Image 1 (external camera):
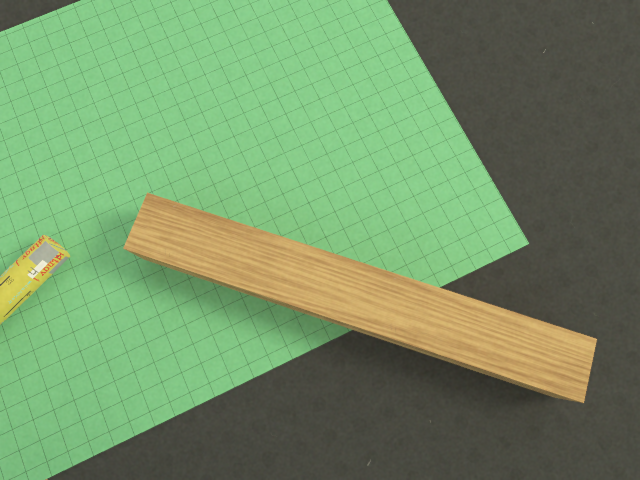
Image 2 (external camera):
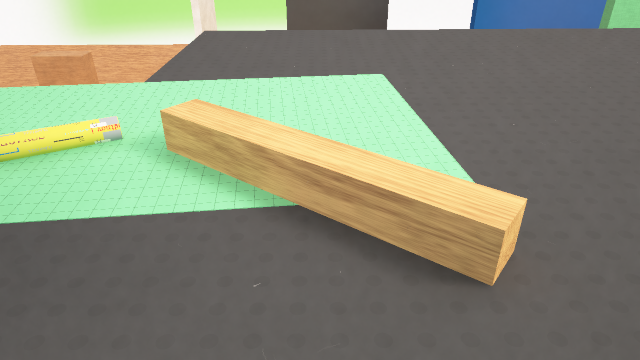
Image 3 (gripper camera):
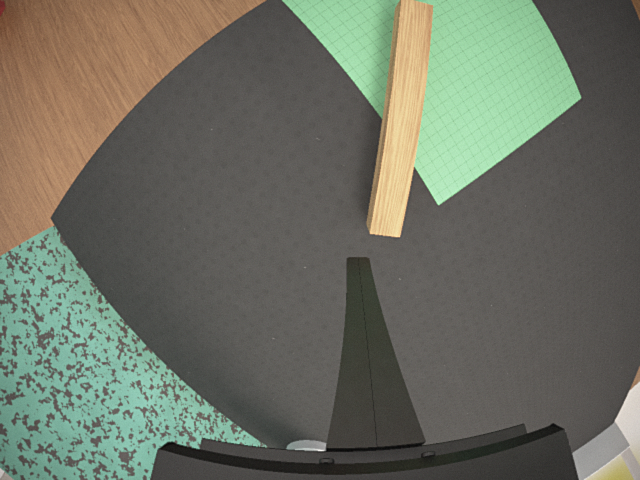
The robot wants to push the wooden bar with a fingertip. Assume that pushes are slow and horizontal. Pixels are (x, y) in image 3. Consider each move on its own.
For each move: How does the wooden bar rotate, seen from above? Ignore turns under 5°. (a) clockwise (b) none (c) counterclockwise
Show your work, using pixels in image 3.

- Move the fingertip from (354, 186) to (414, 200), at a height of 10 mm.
Center of mass: (401, 116)
Looking along the push, its line passes 71 mm right of the center of mass.
Pushing on the right turns it counterclockwise.
Answer: c

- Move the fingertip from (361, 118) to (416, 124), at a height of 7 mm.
Center of mass: (401, 116)
Looking along the push, its line passes 6 mm right of the center of mass.
Pushing on the right turns it counterclockwise.
Answer: c
